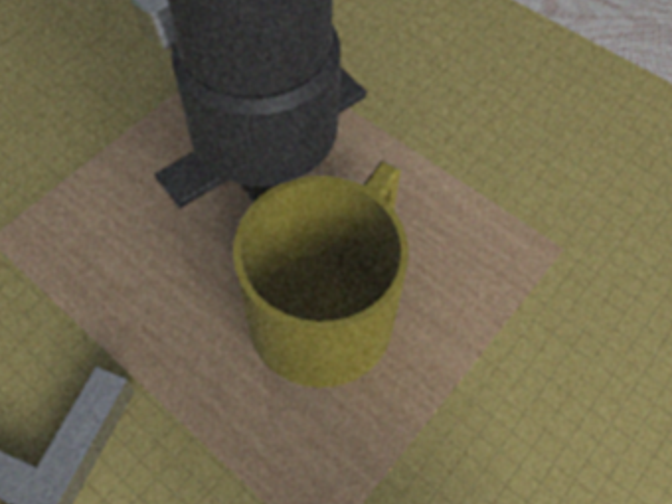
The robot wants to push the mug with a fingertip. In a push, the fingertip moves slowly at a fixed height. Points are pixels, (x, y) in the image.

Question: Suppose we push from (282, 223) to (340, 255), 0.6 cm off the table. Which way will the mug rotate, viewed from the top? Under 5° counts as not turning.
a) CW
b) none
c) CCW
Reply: a
